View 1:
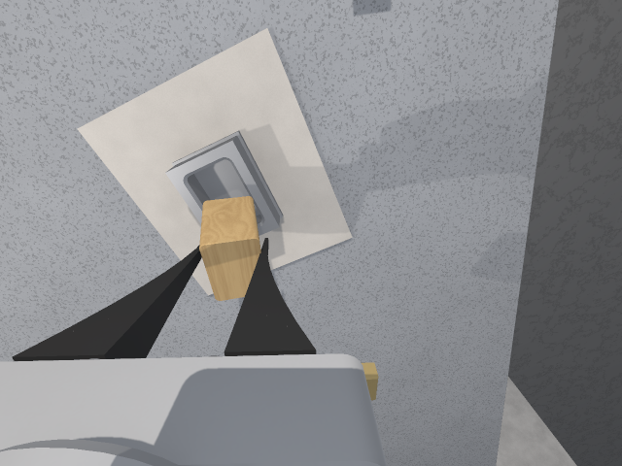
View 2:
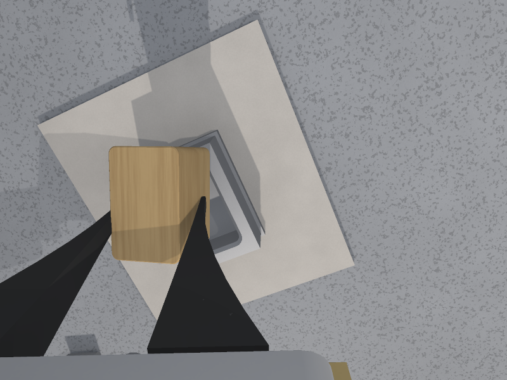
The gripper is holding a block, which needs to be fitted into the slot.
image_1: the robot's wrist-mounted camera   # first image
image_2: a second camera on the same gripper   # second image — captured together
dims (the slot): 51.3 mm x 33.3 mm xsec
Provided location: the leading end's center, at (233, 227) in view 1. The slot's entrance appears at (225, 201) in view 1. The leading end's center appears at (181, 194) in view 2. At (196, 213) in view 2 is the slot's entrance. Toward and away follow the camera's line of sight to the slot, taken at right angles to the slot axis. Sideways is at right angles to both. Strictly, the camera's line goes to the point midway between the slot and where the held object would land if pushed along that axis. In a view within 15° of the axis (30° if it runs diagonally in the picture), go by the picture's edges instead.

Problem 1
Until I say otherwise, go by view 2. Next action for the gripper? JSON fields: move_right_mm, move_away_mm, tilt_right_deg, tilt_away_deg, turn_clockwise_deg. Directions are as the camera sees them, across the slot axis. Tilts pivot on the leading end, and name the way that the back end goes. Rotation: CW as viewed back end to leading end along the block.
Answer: {"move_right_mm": 12.3, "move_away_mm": 10.9, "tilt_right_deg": 14, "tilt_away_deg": 7, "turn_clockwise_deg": -22}
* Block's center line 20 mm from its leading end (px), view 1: (234, 247)
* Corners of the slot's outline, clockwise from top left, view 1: (183, 178), (227, 158), (263, 222), (224, 239)
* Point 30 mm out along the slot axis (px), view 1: (216, 219)
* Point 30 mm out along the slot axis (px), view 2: (184, 237)
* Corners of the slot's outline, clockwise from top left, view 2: (149, 185), (202, 163), (240, 241), (190, 260)
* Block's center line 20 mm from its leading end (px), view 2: (165, 198)
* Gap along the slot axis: 0.010 m
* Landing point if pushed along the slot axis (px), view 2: (185, 187)
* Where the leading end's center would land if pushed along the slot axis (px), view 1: (235, 221)
